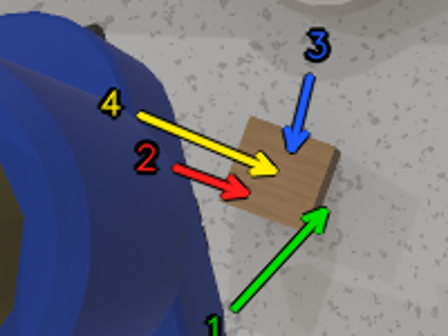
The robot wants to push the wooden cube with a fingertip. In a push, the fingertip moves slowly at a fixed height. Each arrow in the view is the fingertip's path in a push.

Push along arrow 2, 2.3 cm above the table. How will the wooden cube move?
It slides, and turns counterclockwise by about 30° (seen from above).
